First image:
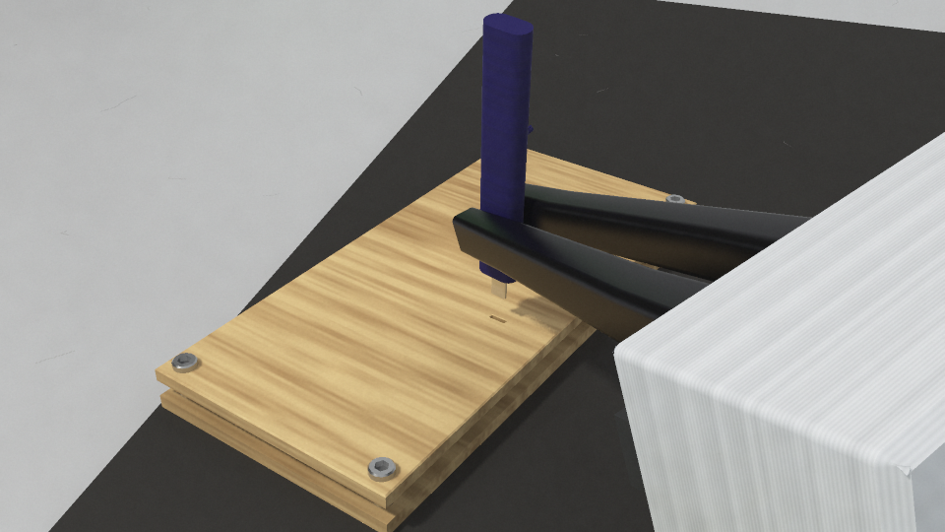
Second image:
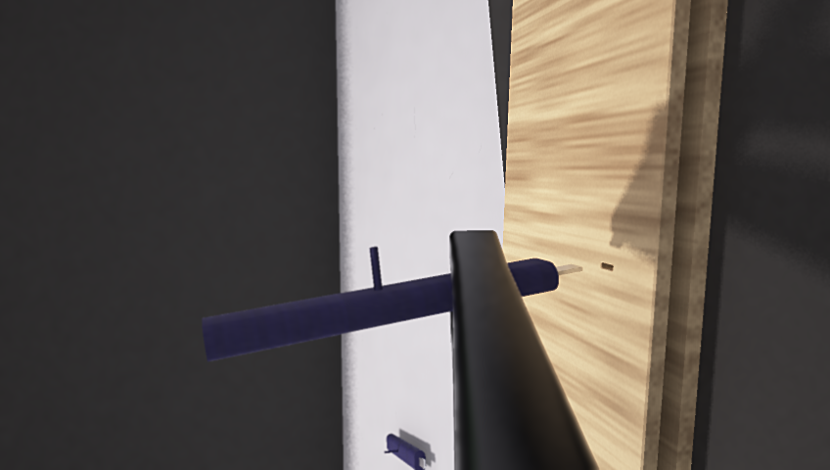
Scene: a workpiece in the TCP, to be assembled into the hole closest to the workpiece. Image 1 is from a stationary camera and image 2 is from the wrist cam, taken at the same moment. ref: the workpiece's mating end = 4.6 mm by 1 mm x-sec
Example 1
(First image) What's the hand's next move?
Swing the workpiece's tail end 9° away from the viewer, pivoting on its tip. Then guide it straight in.
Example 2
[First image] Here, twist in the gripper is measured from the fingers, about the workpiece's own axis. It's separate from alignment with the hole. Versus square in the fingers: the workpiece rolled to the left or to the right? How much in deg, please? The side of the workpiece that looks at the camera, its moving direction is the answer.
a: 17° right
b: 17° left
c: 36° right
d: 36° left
a
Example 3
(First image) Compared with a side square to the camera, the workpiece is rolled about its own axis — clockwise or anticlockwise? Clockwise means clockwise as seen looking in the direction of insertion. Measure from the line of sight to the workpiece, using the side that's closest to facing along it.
Clockwise
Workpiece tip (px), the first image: (498, 295)
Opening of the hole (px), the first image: (498, 318)
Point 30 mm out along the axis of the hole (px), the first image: (501, 226)
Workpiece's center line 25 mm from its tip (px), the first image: (501, 225)
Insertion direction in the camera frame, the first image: [-0.01, 0.84, 0.55]
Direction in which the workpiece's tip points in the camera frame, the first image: [-0.01, 0.74, 0.67]
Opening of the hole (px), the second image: (606, 266)
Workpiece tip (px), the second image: (577, 267)
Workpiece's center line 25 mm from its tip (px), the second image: (481, 285)
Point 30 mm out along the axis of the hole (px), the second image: (489, 269)
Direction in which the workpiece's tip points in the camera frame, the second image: [0.93, -0.14, 0.33]
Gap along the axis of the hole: 8.0 mm
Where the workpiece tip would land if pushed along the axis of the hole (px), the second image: (606, 266)
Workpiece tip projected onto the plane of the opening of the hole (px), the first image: (498, 318)
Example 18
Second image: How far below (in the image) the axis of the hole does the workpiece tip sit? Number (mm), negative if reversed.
+0.1
